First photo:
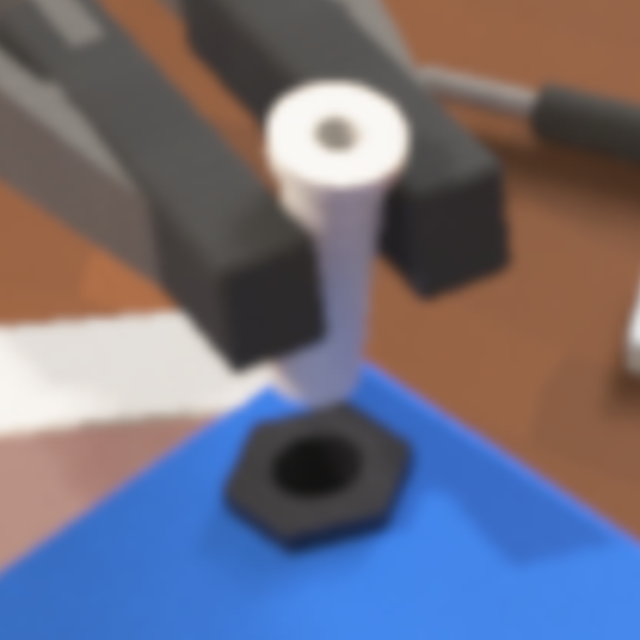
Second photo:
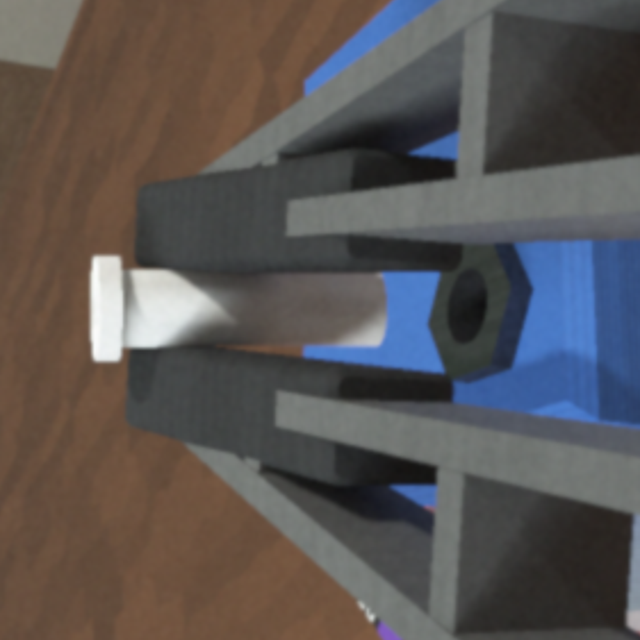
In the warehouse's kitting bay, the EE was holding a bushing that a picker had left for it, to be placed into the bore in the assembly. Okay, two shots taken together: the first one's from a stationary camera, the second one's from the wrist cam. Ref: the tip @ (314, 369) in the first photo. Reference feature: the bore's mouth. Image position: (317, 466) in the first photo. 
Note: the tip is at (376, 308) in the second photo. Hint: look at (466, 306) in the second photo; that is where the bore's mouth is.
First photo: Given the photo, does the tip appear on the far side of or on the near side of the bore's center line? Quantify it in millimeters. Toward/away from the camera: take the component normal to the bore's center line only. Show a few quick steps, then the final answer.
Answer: The first photo: tip at (314, 369), bore at (317, 466)
The second photo: tip at (376, 308), bore at (466, 306)
Let g be the gap along the axis, d the offset away from the first photo's camera, and s the offset to the right in the first photo
s ≈ 1.0 mm
In the first photo it looks 7.0 mm out along the axis: 0.72 g + 0.69 d = 7.0
In the second photo it looks 7.8 mm out along the axis: 0.87 g - 0.48 d + 0.15 s = 7.8
Solving: g = 9.1 mm, d = 0.6 mm
Answer: 0.6 mm to the far side
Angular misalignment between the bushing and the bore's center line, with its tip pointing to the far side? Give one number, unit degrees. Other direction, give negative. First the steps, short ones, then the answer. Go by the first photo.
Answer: Tip at (314, 369)
20 mm back along its center line: (332, 184)
If it were straight, that would be at (277, 161)
The difference has a component of 26.4 px to the near side
At about 9.21 px/mm, that's 26.4 / 9.21 = 2.9 mm
Its tail end leans asin(2.9 / 20) = 8° that way, so its tip points to the far side
Answer: 8
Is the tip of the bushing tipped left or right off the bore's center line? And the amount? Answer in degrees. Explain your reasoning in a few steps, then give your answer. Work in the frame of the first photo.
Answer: Tip at (314, 369)
20 mm back along its center line: (332, 184)
If it were straight, that would be at (277, 161)
The difference has a component of 50.0 px right
At about 14.46 px/mm, that's 50.0 / 14.46 = 3.5 mm
Its tail end leans asin(3.5 / 20) = 10° that way, so its tip points left
Answer: 10 degrees left
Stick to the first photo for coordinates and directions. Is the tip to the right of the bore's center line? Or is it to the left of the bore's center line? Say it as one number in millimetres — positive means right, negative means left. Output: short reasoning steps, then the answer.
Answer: Tip at (314, 369), bore at (317, 466)
Gap along the axis ≈ 9.1 mm
Pushed straight in, it lands at (330, 458)
Its miss has a component of 14.2 px right
Scale that way ≈ 13.61 px/mm
Offset = 14.2 / 13.61 = 1.0 mm
Answer: 1.0
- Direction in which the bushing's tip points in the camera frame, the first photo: [-0.17, 0.67, 0.72]
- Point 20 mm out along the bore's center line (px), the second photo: (264, 280)
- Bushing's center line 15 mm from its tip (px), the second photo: (210, 308)
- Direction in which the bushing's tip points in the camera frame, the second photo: [0.99, 0.00, 0.11]
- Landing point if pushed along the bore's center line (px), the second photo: (466, 319)
